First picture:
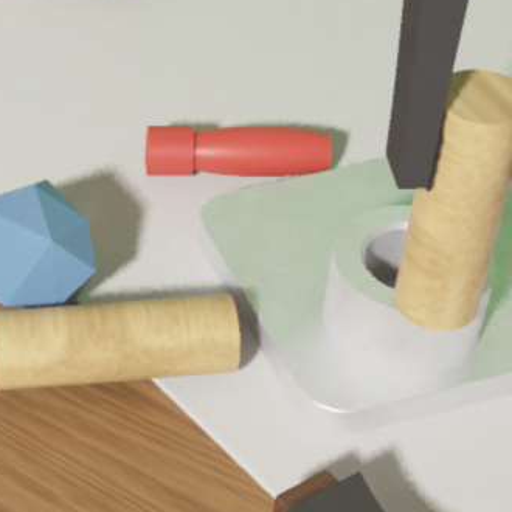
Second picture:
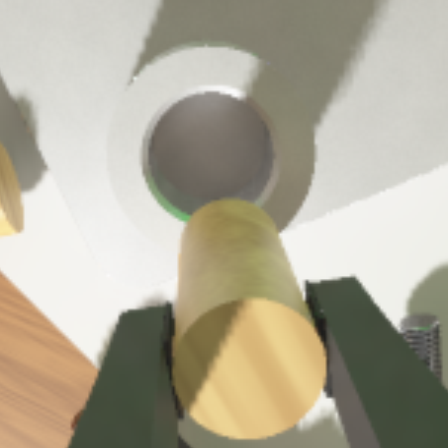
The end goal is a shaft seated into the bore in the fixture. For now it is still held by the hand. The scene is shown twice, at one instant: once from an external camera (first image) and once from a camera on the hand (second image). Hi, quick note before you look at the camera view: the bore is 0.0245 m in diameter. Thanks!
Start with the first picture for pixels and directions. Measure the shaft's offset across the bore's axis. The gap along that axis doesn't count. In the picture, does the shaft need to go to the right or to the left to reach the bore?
It needs to go to the left.
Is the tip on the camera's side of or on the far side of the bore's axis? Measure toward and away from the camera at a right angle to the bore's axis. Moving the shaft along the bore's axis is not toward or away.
camera's side
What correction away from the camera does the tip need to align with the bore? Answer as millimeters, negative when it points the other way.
+16.4
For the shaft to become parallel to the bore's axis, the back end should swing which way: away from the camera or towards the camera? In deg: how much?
towards, 0.9°
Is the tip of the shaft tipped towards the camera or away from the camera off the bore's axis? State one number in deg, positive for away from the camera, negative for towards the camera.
-0.9
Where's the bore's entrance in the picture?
(414, 257)
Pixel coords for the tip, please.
(435, 302)
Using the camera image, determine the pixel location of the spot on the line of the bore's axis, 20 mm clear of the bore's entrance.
(427, 197)
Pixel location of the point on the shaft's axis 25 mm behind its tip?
(453, 224)
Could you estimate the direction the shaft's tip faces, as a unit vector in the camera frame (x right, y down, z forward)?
[0.01, 0.72, 0.69]
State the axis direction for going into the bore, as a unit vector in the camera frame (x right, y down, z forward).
[0.01, 0.71, 0.70]
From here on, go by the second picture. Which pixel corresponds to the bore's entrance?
(211, 158)
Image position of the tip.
(230, 249)
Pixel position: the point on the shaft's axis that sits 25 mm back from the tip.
(236, 287)
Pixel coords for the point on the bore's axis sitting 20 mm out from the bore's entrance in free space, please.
(213, 179)
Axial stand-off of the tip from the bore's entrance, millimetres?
1.5 mm
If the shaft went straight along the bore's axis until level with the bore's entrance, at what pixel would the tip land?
(229, 247)
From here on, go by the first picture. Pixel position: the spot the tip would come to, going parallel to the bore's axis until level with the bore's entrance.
(434, 306)
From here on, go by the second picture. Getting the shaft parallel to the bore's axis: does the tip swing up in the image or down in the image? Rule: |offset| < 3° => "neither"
neither
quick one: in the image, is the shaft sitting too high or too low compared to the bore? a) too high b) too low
b
